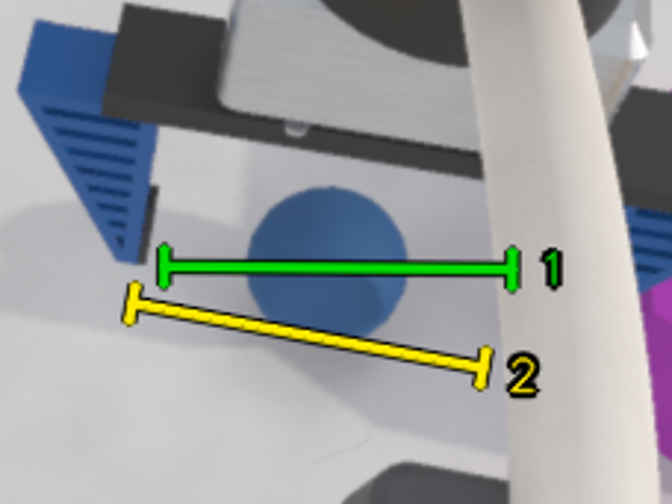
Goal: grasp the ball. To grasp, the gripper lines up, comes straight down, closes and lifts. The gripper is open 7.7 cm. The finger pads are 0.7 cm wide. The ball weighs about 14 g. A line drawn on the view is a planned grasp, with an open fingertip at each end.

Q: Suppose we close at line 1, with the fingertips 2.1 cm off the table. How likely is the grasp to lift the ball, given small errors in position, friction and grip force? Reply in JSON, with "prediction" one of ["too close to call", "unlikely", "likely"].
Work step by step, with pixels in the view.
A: Open fingertips: [164, 266] and [512, 269]
Way in: clear.
The fingers overlap it by 1.5 cm from their tips.
Width at the pads: 3.4 cm
Once gripped, the pads press on it about 10° from head-on.
Weight: about 14 g
Center of mass: [326, 266], 0.3 cm horizontally from the middle of where it's gripped
The pads can hold that.
Answer: {"prediction": "likely"}
